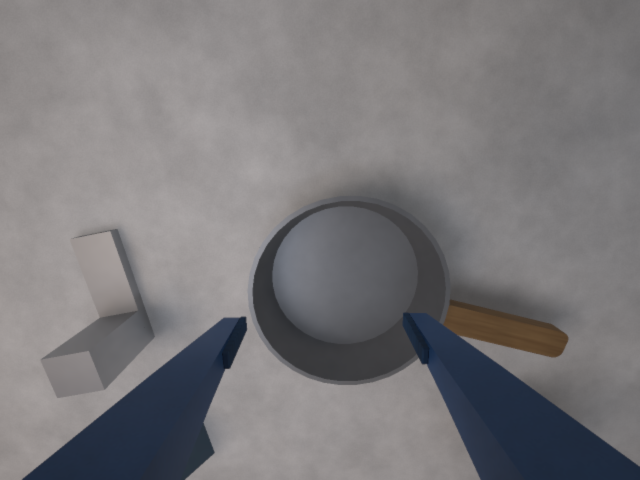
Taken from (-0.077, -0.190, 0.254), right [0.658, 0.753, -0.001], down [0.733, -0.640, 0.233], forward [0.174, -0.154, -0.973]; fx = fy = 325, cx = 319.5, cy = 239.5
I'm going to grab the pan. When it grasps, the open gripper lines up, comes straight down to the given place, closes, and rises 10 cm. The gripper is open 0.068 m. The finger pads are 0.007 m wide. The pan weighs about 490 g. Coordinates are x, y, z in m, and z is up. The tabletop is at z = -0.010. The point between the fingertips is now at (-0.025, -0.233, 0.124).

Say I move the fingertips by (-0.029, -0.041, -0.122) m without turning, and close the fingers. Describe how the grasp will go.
It swings in the fingers, since they grip too far from its center of mass.
